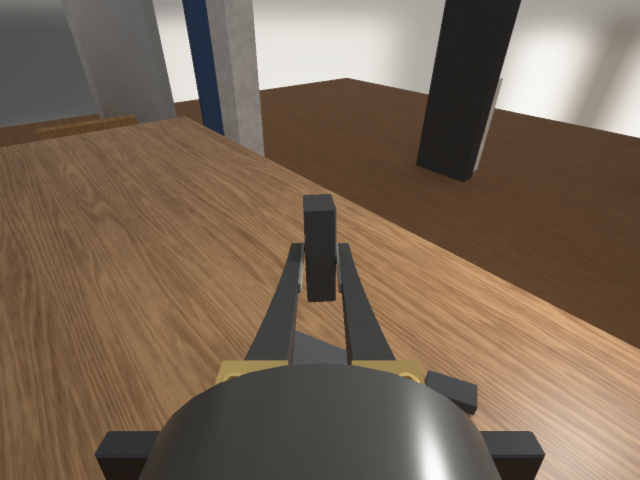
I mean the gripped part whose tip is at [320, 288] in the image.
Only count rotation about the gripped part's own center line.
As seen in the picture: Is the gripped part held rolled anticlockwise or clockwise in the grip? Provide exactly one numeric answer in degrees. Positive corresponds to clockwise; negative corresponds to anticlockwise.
-4.1
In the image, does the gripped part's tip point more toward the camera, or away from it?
Away
